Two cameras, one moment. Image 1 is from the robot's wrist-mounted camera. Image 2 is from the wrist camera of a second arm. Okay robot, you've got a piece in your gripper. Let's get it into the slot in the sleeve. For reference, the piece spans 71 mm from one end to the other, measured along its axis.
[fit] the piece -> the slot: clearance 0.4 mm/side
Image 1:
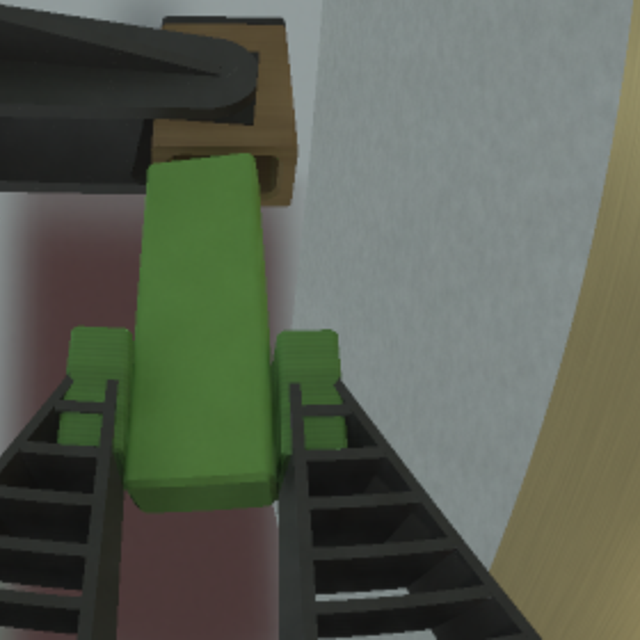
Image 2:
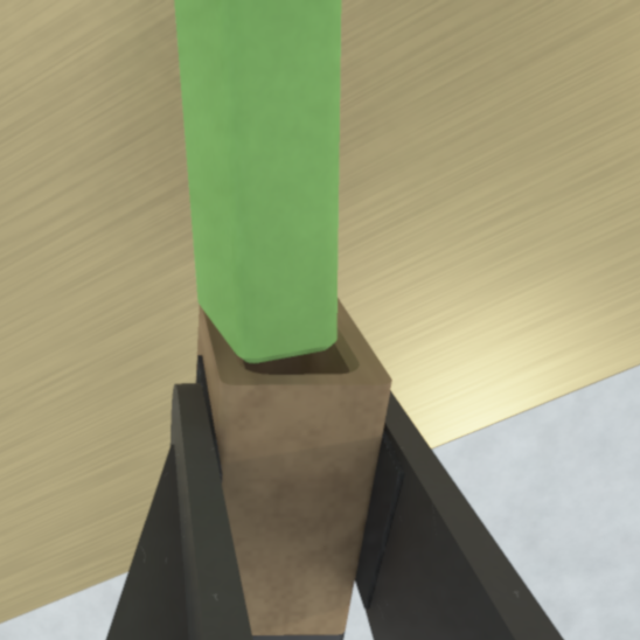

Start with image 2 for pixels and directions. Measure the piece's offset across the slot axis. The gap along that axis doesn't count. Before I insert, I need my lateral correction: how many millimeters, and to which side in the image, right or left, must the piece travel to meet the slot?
3.0 mm, right
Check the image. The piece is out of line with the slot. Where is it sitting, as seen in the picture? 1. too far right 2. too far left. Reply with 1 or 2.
2
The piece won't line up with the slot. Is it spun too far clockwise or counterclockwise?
It's spun 9° too far counterclockwise.
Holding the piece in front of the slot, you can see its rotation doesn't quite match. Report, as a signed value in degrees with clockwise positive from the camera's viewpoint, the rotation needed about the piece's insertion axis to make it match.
+9 degrees
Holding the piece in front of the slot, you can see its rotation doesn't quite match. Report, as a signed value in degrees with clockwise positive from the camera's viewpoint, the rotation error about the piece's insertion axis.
-9 degrees
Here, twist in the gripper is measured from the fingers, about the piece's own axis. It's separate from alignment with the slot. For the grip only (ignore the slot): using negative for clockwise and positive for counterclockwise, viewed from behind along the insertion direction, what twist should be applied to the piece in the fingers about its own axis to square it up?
-9°
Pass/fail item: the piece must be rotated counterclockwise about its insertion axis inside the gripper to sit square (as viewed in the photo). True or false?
False
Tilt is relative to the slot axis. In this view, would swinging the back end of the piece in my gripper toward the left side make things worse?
Yes
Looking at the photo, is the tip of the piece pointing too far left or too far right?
It's pointing too far right.
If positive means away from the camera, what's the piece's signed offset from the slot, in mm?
-4.9 mm
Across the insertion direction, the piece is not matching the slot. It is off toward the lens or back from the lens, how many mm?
Toward the lens, 4.9 mm.
